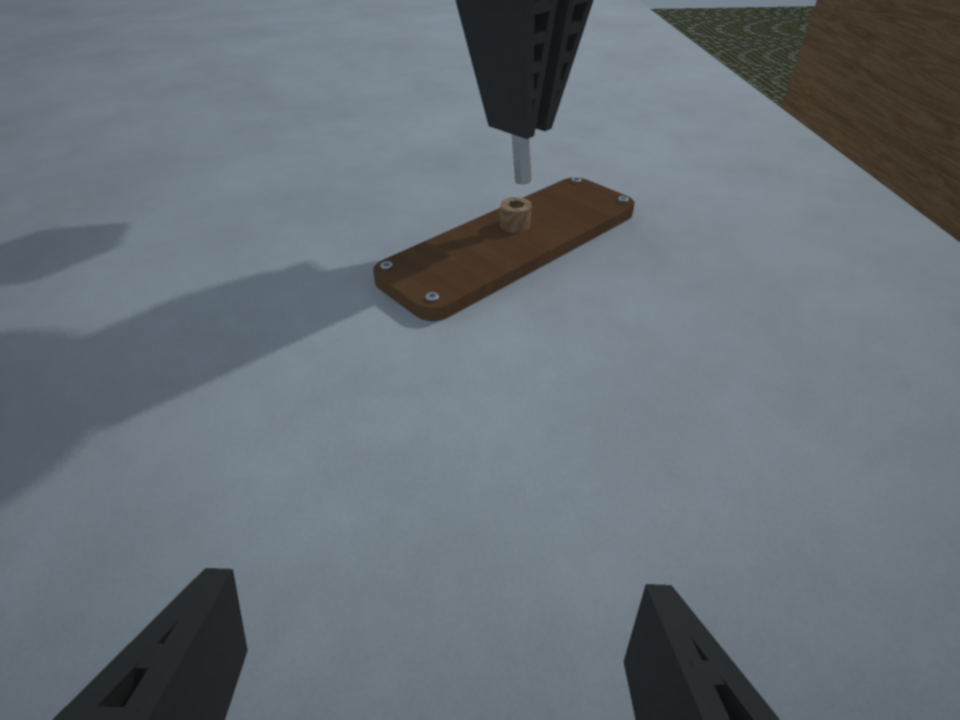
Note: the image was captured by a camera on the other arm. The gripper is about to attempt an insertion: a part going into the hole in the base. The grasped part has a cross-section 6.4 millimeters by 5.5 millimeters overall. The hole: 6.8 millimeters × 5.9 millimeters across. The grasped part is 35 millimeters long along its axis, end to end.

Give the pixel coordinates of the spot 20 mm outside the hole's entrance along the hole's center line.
(518, 151)

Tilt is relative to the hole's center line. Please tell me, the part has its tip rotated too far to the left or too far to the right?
Too far to the right.

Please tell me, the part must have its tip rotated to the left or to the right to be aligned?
To the left.

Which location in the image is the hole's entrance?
(515, 204)

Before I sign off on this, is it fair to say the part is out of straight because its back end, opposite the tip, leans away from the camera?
Yes

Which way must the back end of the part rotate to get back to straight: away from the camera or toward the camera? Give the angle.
Toward the camera, 5°

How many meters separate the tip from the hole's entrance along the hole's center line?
0.009 m

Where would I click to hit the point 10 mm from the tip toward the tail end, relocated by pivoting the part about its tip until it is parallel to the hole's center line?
(524, 154)

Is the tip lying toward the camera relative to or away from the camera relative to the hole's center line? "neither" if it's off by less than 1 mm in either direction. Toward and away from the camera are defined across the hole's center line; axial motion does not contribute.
neither

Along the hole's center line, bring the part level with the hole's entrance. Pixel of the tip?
(522, 204)

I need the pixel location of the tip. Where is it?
(523, 181)

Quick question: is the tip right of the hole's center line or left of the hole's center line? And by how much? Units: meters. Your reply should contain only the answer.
right, 0.002 m

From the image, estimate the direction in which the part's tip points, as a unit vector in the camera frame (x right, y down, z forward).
[0.11, 0.80, 0.59]

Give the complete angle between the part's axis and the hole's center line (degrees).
8°
